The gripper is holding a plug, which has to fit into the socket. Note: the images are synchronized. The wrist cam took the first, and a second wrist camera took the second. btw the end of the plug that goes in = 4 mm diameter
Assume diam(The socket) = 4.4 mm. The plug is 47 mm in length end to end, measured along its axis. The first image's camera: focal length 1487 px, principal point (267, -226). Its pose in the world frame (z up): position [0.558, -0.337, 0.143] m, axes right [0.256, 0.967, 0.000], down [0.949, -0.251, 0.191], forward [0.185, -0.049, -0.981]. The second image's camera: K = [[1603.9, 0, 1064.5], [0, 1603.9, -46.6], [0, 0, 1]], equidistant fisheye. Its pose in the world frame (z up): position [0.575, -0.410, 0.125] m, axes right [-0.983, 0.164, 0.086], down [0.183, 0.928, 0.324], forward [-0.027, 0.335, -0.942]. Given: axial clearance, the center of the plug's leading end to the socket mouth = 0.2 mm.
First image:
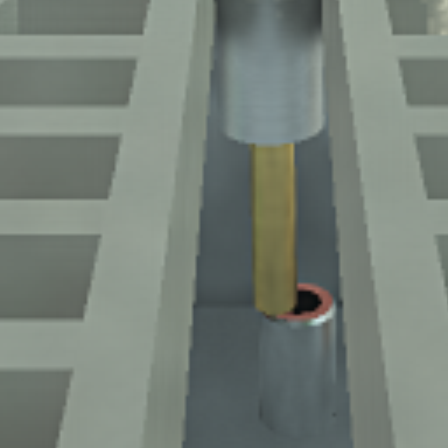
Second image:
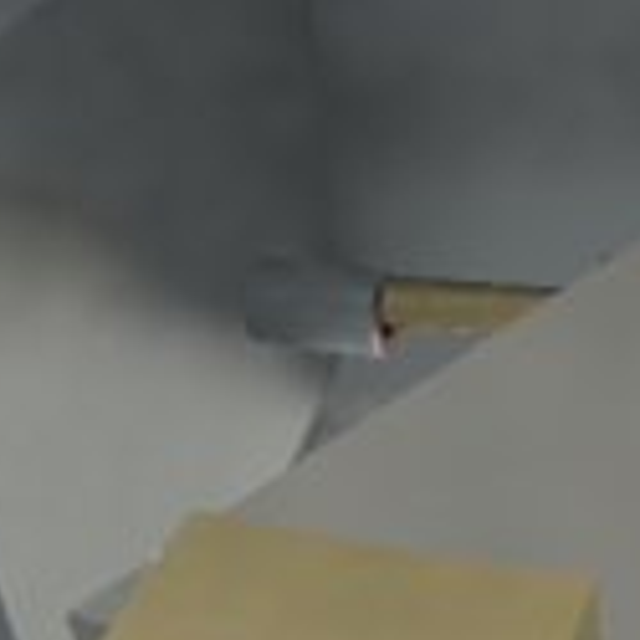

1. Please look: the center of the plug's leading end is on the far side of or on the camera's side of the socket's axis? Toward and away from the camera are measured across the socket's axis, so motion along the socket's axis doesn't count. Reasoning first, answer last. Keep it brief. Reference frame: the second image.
The second image: leading end at (383, 300), socket at (388, 313)
The first image: leading end at (275, 307), socket at (297, 301)
Let g be the gap along the axis, d the offset away from the second image's camera, and s the offset downward in the second image
s ≈ -1.0 mm
In the second image it looks -0.5 mm out along the axis: 0.96 g + 0.29 d = -0.5
In the first image it looks -2.0 mm across the axis (right is positive): 0.52 d + 0.85 s = -2.0
Solving: g = 0.1 mm, d = -2.2 mm
Answer: Camera's side
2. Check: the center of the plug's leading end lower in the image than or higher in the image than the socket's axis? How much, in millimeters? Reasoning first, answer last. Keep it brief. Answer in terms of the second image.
Leading end at (383, 300), socket at (388, 313)
Gap along the axis ≈ 0.2 mm
Pushed straight in, it lands at (381, 300)
Its miss has a component of 12.7 px up in the image
Scale that way ≈ 12.57 px/mm
Offset = 12.7 / 12.57 = 1.0 mm
Answer: Higher, 1.0 mm
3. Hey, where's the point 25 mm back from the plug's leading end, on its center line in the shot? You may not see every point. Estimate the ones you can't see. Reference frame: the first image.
(269, 46)
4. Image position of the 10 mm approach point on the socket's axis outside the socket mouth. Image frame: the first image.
(298, 200)
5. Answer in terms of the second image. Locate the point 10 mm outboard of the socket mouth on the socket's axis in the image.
(507, 324)
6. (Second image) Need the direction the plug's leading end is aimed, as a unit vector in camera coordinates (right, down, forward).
[-0.99, -0.04, -0.10]
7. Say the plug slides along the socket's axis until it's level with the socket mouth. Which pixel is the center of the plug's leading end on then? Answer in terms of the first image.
(275, 309)
